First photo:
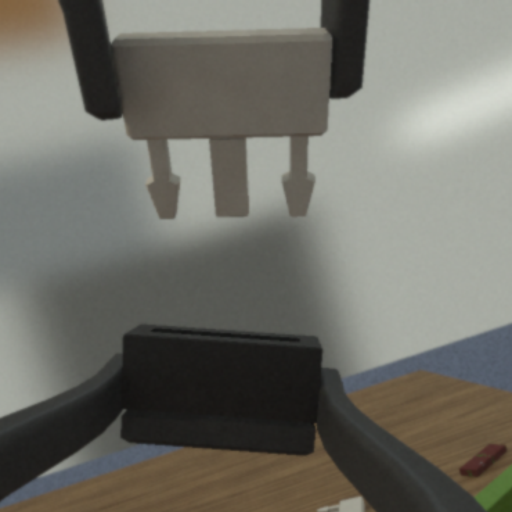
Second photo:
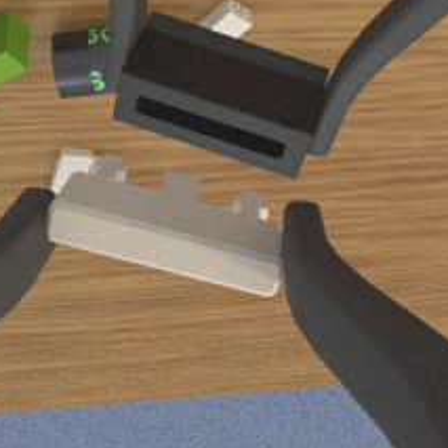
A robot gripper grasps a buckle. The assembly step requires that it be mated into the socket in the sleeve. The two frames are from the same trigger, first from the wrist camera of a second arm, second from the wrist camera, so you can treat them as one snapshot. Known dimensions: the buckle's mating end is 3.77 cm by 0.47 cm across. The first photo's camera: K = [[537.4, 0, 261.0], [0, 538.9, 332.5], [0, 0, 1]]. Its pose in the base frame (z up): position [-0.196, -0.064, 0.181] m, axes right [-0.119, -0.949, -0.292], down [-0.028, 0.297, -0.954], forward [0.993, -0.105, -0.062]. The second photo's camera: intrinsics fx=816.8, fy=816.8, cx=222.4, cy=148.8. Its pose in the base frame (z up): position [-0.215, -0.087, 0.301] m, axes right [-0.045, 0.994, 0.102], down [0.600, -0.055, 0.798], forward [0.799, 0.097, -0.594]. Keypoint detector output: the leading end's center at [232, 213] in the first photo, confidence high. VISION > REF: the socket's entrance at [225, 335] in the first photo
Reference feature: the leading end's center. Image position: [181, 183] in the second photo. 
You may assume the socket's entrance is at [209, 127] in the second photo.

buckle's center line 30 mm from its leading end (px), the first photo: [223, 73]
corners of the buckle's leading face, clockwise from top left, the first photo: [161, 210], [305, 207], [306, 216], [158, 219]
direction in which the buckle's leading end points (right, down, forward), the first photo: [0.03, 0.77, 0.63]
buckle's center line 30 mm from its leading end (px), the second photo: [167, 235]
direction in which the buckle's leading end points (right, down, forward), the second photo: [0.03, -0.27, 0.96]
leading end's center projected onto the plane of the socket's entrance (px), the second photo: [215, 93]
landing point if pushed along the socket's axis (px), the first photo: [225, 343]

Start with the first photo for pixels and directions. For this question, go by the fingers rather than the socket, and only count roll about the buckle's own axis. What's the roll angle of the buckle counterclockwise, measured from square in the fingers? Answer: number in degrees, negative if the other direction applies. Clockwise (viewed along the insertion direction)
-12

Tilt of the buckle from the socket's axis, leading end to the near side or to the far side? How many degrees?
far side, 29°

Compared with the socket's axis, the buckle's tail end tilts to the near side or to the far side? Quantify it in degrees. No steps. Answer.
near side, 29°

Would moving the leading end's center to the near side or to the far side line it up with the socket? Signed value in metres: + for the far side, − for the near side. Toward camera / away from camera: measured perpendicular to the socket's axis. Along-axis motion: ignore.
0.0115

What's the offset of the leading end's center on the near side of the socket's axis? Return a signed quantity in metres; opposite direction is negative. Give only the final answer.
0.0115

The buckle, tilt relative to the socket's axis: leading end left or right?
right

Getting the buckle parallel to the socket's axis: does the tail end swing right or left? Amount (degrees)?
right, 6°

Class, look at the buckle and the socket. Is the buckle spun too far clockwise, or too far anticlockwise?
anticlockwise

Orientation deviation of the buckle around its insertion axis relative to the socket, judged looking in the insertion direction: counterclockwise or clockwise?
counterclockwise
